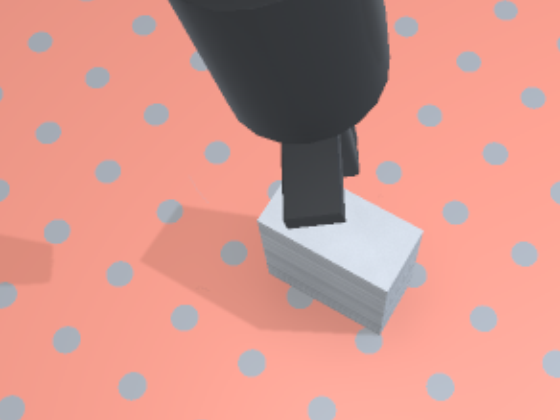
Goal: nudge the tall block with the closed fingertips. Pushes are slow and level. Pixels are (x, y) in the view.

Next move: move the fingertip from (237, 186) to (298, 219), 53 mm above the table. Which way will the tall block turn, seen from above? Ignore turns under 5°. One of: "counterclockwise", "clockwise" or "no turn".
no turn

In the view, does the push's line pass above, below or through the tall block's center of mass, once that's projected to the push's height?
Through it

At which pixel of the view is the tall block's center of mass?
(339, 253)

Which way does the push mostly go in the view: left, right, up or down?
right
